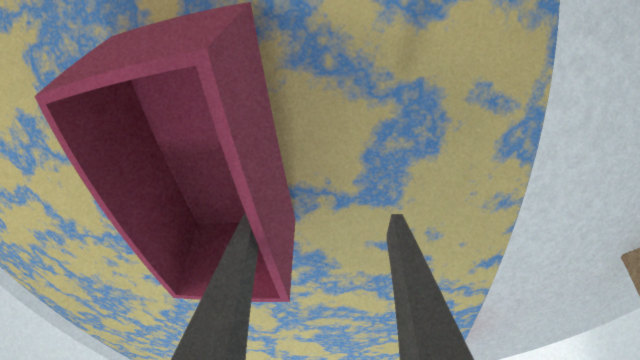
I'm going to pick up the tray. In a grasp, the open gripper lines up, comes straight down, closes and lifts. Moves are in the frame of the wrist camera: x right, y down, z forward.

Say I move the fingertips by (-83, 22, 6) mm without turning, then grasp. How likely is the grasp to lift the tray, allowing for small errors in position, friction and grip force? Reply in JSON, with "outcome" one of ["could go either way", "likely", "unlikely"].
{"outcome": "could go either way"}

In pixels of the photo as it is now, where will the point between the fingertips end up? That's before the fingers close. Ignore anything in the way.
(148, 264)

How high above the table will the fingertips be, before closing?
54 mm
